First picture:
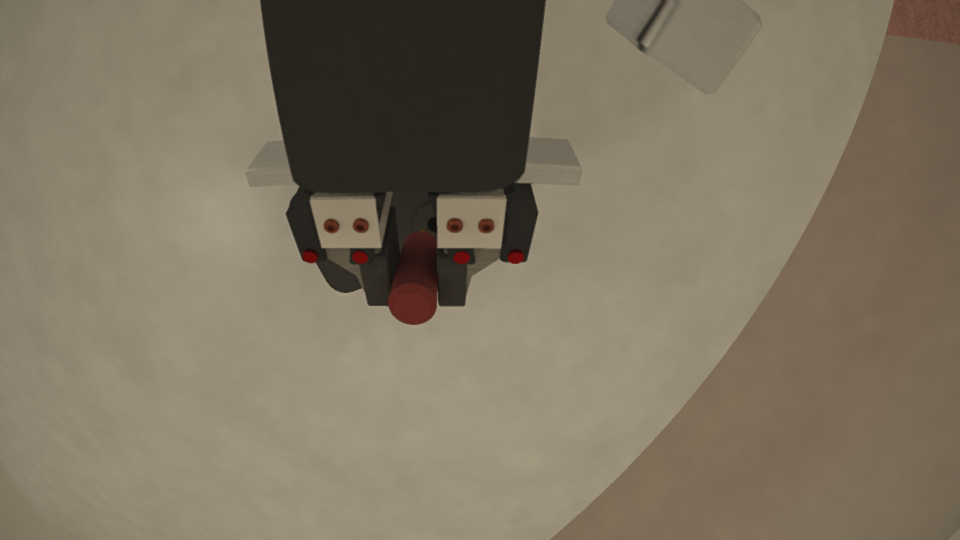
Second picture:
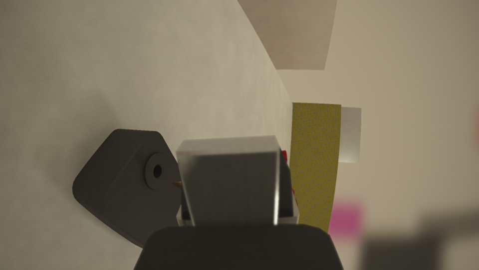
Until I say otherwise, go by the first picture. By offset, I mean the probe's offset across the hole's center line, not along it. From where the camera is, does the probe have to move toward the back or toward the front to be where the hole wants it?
back

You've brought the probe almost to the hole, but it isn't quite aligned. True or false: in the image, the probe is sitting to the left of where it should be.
True

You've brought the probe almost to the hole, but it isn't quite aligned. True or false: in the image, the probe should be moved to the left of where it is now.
False

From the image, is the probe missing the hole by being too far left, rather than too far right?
Yes
